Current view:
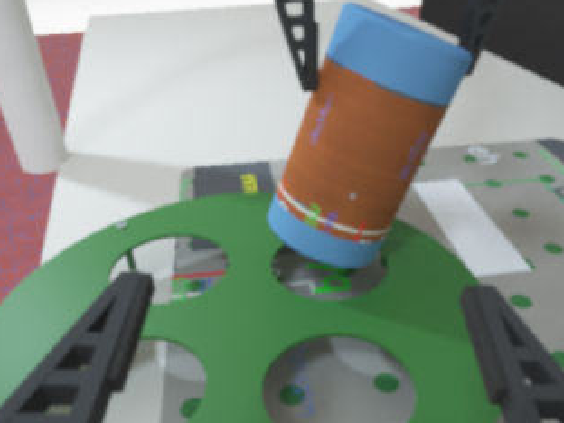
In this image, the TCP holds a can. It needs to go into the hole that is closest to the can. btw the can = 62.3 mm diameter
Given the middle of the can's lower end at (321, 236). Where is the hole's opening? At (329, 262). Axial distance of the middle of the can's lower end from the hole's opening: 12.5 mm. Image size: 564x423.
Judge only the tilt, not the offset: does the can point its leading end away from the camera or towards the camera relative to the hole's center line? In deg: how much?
Towards, 7°

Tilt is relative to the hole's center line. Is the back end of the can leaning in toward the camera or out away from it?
away

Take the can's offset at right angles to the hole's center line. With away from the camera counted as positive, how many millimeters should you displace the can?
-7 mm

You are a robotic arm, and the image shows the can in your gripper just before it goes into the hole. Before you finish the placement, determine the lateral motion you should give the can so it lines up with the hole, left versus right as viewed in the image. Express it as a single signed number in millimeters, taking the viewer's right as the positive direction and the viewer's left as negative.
+5 mm

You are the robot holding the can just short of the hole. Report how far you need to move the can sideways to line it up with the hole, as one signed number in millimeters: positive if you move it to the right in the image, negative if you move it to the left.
+5 mm

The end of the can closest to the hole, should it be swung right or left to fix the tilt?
It should be swung right.
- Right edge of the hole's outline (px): (388, 263)
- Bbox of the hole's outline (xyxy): [271, 231, 388, 300]
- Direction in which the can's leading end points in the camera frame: [-0.34, 0.81, 0.48]
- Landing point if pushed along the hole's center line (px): (321, 254)
